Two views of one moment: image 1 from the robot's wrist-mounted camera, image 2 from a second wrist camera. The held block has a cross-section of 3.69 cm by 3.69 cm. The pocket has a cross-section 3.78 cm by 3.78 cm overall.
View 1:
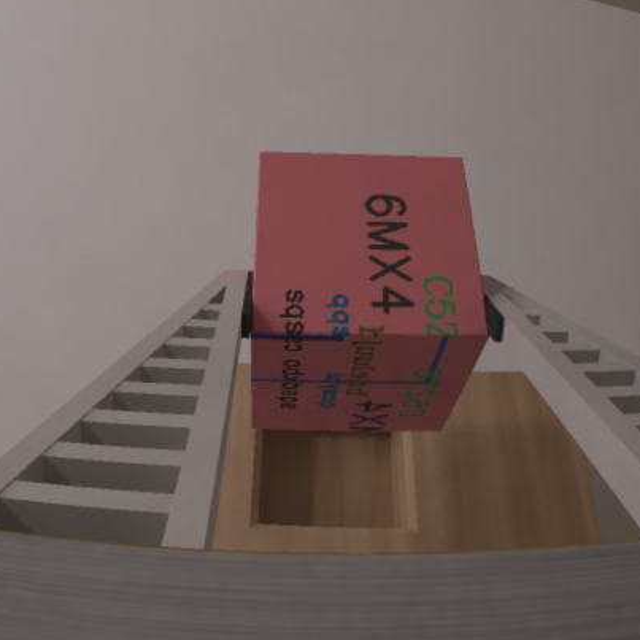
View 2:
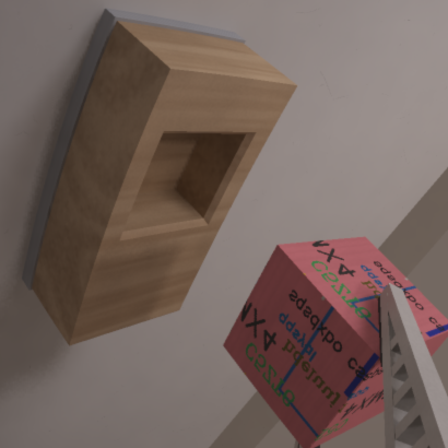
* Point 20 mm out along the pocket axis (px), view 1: x=343, y=420
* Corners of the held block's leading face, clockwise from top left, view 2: x=276, y=243, x=364, y=235, x=308, y=322, x=222, y=344
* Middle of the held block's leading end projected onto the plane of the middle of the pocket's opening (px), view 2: x=185, y=176

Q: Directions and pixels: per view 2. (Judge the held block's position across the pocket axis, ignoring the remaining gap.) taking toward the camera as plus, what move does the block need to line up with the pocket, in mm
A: -4.4 mm

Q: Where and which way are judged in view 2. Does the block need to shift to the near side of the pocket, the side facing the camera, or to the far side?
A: far
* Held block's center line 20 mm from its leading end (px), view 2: x=338, y=338

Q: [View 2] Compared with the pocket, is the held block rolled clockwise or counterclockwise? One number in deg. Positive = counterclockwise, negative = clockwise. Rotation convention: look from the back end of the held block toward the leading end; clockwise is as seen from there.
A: 1
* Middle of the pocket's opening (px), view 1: x=334, y=458
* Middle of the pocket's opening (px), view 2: x=188, y=184
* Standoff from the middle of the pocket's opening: 54.1 mm
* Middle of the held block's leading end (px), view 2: x=294, y=288

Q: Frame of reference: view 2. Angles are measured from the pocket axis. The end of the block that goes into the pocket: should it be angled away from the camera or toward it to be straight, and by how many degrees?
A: Toward the camera, 7°

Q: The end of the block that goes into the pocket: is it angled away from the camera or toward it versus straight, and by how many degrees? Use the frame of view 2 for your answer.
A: Away from the camera, 7°

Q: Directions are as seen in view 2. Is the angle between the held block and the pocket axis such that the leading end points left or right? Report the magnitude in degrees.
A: 3° right
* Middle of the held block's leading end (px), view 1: x=345, y=348
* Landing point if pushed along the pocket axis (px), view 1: x=321, y=467
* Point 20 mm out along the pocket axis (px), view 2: x=224, y=221
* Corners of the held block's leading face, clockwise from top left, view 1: x=258, y=270, x=427, y=274, x=441, y=431, x=251, y=429

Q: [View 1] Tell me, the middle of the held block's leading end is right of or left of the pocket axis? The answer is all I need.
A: Left

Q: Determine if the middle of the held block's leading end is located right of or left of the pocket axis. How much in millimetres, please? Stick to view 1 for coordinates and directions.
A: 2.8 mm left
